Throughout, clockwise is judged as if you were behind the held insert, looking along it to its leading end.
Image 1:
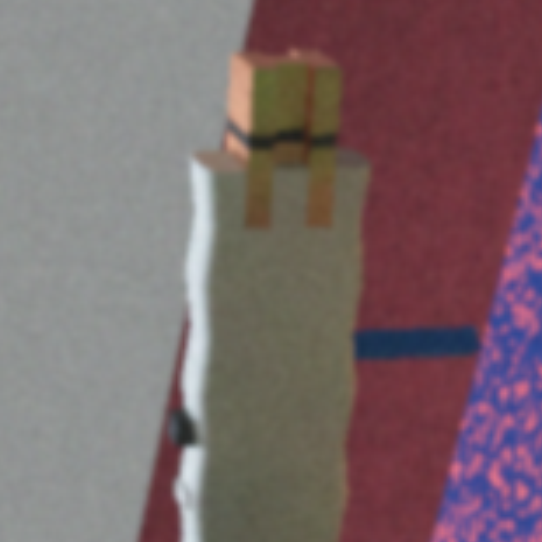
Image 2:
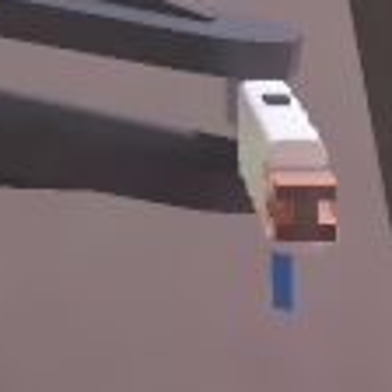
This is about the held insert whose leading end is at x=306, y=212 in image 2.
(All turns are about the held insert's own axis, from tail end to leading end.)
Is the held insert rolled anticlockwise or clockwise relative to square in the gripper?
clockwise
